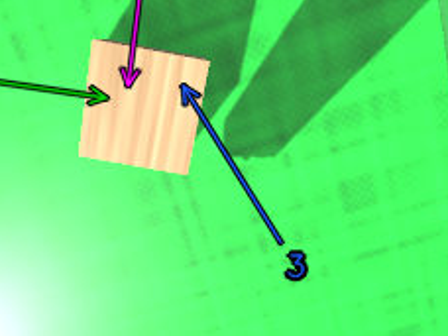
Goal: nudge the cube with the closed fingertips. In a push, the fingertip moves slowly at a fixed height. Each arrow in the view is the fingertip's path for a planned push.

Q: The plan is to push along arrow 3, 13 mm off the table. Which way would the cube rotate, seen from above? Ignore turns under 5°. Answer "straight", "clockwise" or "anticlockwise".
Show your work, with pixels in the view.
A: The push goes from [280, 242] to [183, 86].
In the view, it goes mostly up.
The center of mass is at [145, 103].
The push's line passes right of the center of mass.
Pushing up, right of the center of mass, turns it counterclockwise.
Answer: anticlockwise
